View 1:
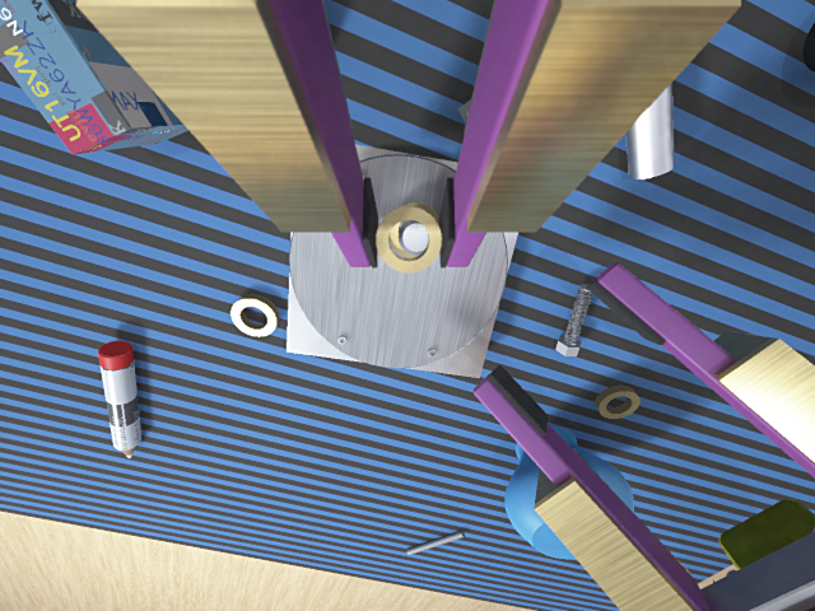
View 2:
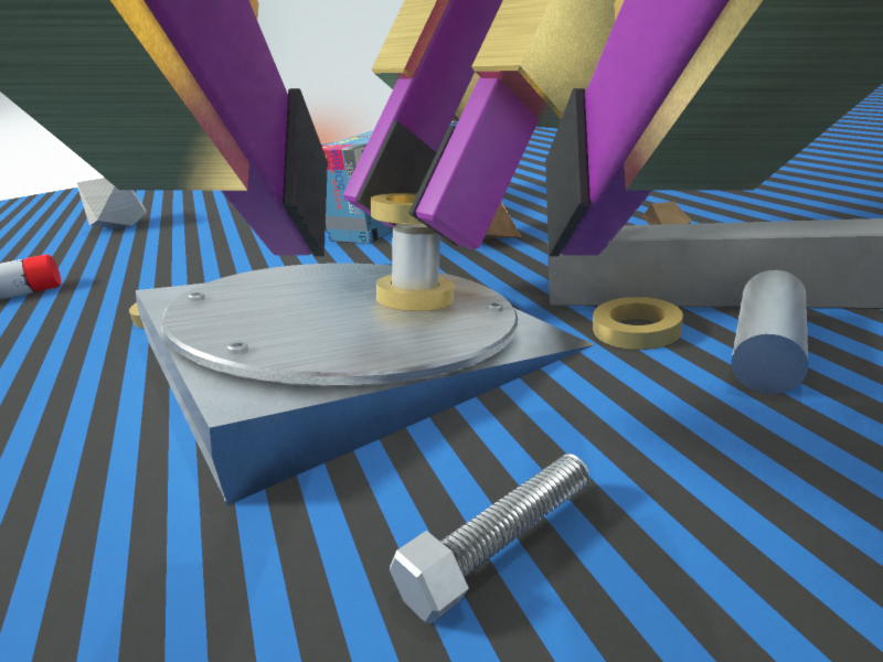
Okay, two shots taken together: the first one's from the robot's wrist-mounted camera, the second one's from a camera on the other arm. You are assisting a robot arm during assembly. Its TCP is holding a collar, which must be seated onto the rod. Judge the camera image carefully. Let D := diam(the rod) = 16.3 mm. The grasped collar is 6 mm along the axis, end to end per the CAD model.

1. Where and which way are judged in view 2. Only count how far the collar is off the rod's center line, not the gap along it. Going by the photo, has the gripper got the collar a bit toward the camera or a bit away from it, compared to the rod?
A bit away from the camera, 3 mm.

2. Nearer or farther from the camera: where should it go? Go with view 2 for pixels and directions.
nearer
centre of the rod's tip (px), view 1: (416, 237)
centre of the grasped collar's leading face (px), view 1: (408, 238)
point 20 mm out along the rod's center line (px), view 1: (418, 245)
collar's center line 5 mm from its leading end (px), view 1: (408, 240)
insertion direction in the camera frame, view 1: [0.00, -0.34, 0.94]
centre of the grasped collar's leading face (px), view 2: (410, 216)
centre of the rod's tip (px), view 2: (416, 223)
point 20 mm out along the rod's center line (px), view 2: (418, 163)
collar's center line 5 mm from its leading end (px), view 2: (410, 201)
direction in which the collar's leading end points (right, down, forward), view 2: [-0.03, 0.94, 0.34]
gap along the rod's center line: 0.2 cm
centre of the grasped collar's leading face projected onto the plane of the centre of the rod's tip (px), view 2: (410, 222)
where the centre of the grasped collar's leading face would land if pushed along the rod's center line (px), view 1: (408, 237)

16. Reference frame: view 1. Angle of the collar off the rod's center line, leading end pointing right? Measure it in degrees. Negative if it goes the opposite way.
0
